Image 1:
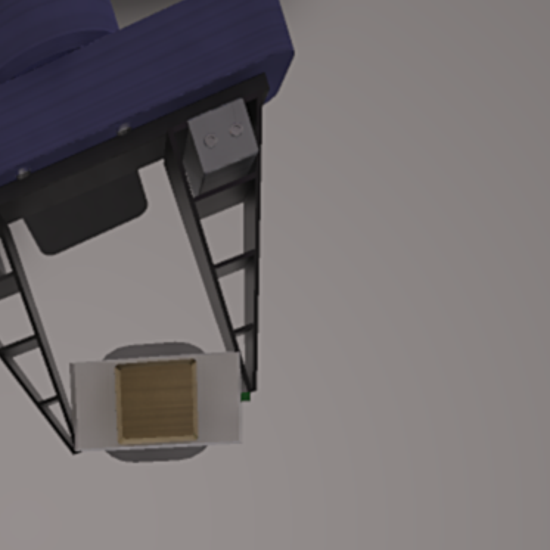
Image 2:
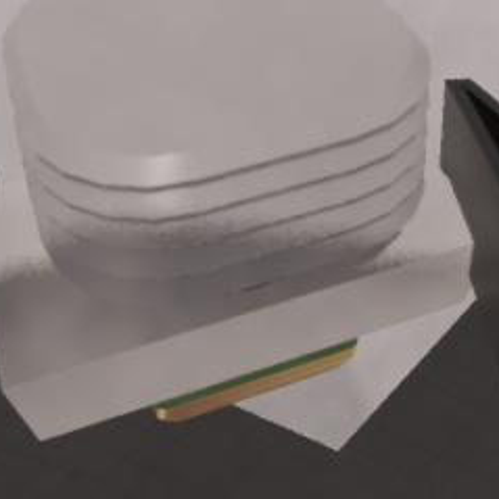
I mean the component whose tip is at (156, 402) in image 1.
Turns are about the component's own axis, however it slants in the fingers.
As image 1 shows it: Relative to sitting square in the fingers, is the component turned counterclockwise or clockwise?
Clockwise
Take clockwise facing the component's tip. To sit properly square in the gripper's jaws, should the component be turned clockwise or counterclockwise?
Counterclockwise
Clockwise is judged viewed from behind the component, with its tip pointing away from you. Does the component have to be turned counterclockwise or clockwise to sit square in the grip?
Clockwise
